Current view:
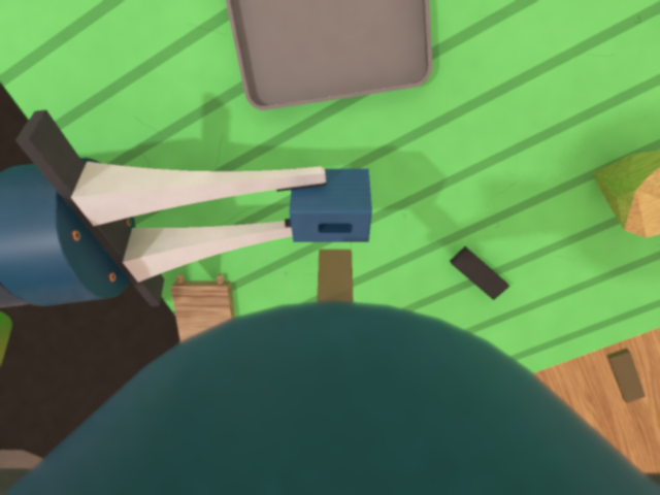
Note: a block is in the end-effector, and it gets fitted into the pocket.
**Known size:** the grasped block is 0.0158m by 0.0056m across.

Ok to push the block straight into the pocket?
Yes. It's lined up and straight, so slide it straight in.

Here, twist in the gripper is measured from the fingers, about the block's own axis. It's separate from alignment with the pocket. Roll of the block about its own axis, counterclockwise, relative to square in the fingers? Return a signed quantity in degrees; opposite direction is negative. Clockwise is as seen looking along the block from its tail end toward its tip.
0
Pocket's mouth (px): (335, 228)
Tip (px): (335, 252)
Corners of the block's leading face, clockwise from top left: (318, 248), (351, 248), (351, 256), (318, 256)
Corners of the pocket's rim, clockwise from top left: (317, 223), (352, 223), (352, 232), (318, 232)
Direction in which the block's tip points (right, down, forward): [0.01, -0.77, 0.63]
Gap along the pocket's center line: 16 mm
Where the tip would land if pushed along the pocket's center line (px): (335, 228)
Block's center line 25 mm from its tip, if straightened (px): (335, 296)
